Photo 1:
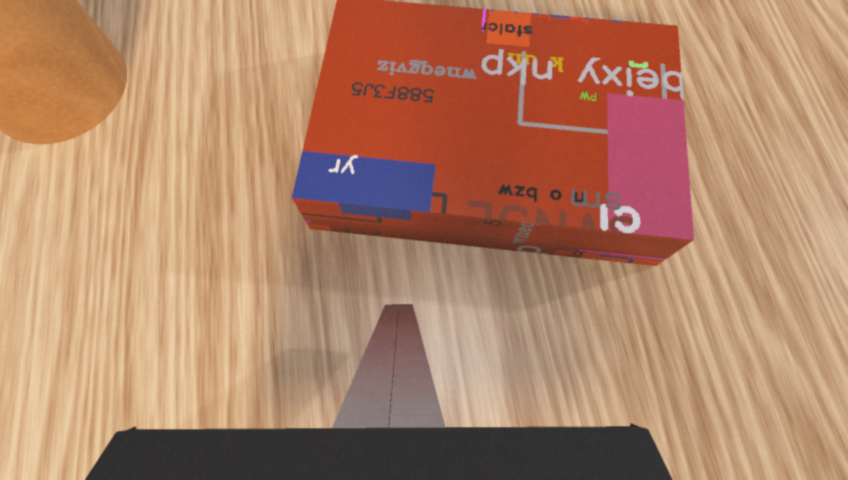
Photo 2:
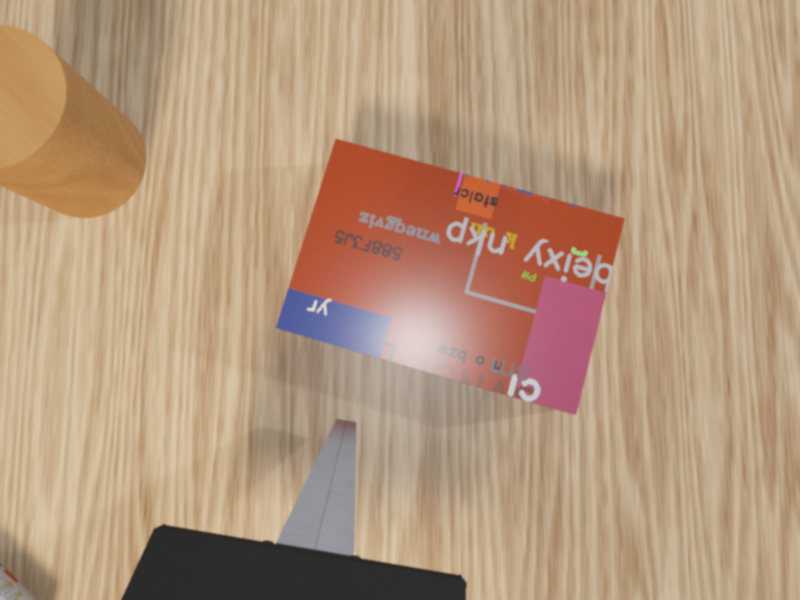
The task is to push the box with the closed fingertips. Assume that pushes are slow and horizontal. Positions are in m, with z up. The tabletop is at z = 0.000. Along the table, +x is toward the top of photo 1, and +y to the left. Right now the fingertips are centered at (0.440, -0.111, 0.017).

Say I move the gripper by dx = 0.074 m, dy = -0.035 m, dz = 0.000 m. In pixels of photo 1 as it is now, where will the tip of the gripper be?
(484, 144)

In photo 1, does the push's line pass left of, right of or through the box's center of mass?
Through it

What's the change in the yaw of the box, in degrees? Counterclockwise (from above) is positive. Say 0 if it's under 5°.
0

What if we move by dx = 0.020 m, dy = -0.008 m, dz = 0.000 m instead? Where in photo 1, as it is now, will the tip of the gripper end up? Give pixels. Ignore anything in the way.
(420, 265)
